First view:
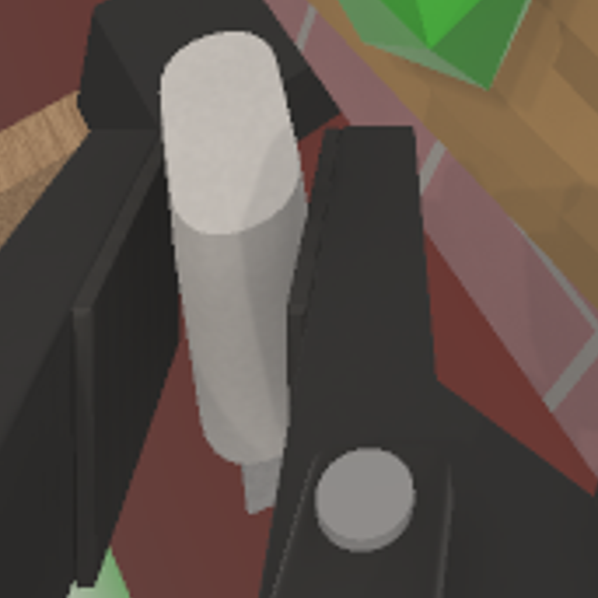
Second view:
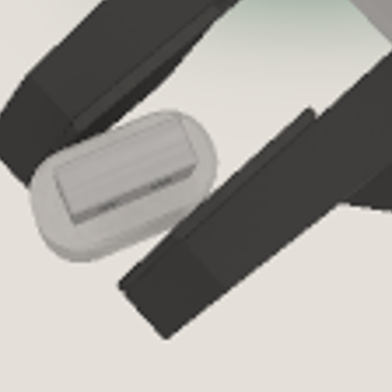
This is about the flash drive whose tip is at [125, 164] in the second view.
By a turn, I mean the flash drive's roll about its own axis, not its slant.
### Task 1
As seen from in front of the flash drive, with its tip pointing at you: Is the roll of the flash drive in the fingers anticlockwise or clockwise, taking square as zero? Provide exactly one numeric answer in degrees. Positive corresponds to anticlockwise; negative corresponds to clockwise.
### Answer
-19.4
